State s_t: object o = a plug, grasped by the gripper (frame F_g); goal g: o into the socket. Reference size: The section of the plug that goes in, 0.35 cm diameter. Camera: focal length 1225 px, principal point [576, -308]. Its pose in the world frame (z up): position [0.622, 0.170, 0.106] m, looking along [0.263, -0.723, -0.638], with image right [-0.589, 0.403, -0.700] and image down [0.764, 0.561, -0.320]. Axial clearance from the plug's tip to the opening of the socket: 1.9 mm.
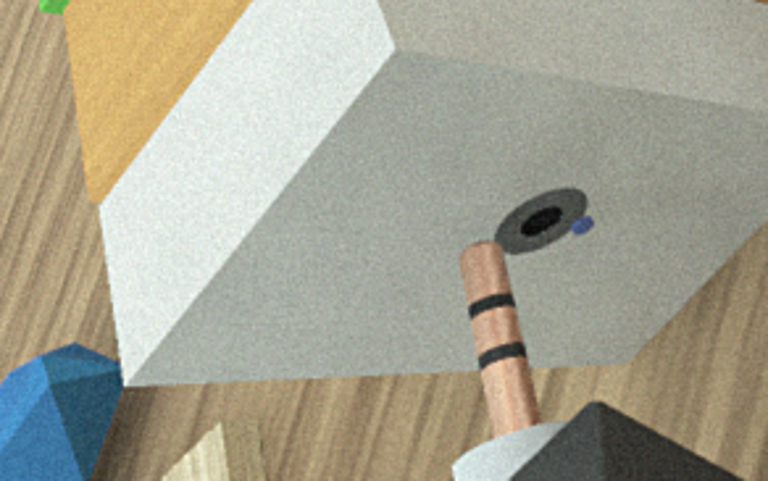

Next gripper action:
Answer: Tilt the plug's back end 9 degrees right and 7 degrees to the near side, pivoting on its tip. Move the plug 5.3 mm right and 4.7 mm to the far side. Then guide it straight in.
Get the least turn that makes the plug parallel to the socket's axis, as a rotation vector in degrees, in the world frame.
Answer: [-1, 0, 12]
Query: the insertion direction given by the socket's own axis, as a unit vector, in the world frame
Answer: [0.00, -1.00, 0.00]
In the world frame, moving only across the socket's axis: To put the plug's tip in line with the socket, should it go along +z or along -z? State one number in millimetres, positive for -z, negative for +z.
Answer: 7.0
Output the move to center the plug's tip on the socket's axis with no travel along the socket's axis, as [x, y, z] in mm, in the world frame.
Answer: [-1.0, 0.0, -7.0]
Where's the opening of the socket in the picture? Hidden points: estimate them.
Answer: [541, 221]
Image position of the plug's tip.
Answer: [479, 246]
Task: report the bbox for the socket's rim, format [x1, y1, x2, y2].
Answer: [520, 206, 562, 236]
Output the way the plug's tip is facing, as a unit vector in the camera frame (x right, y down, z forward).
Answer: [-0.27, -0.70, 0.66]
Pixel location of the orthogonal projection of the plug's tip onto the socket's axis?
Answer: [550, 242]
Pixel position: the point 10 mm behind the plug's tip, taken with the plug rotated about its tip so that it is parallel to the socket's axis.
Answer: [527, 371]
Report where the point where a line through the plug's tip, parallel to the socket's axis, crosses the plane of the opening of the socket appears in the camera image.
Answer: [470, 225]
